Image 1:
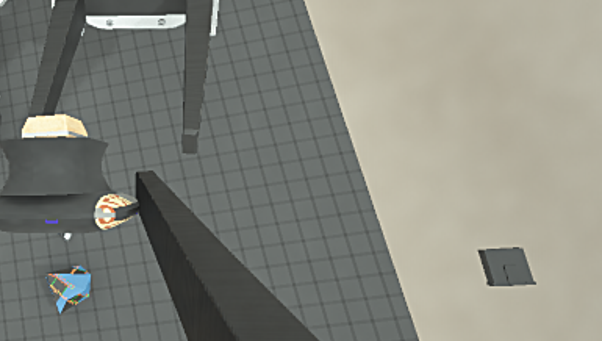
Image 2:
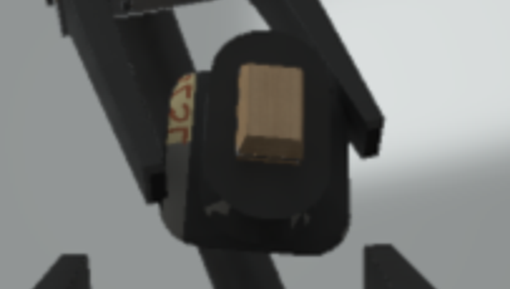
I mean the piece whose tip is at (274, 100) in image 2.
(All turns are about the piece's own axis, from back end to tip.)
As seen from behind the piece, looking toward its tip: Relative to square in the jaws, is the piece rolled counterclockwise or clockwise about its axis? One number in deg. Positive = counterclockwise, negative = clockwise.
+18

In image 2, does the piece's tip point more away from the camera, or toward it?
Toward
